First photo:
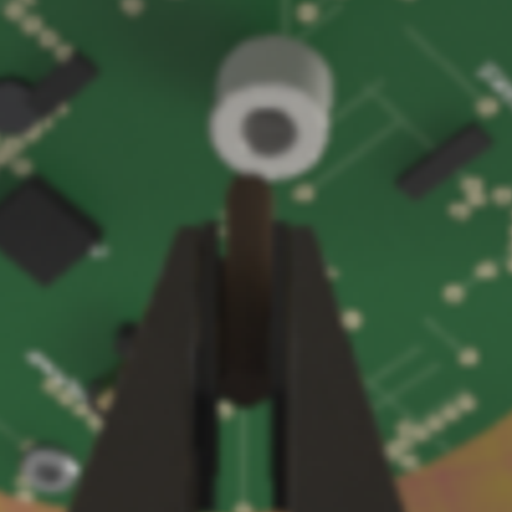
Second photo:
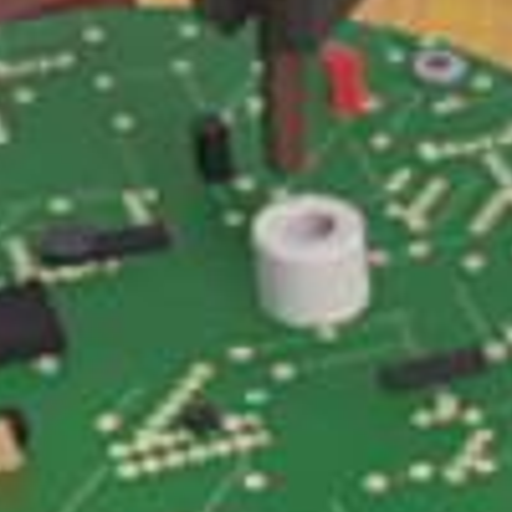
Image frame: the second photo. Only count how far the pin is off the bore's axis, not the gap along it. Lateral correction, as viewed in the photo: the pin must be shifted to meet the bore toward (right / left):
Right

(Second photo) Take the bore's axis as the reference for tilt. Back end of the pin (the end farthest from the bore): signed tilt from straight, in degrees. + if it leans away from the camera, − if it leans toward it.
-4°

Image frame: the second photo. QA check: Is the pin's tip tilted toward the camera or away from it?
The tip is tilted 4° away from the camera.
